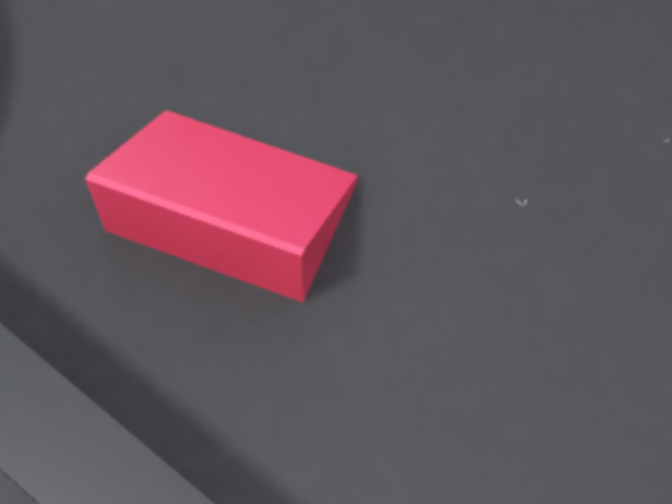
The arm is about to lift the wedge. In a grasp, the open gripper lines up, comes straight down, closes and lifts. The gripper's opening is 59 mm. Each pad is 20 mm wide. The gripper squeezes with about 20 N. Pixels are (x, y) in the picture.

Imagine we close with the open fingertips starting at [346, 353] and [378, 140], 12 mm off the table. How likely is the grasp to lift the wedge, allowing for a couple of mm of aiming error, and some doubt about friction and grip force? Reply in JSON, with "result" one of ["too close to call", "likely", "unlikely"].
{"result": "unlikely"}
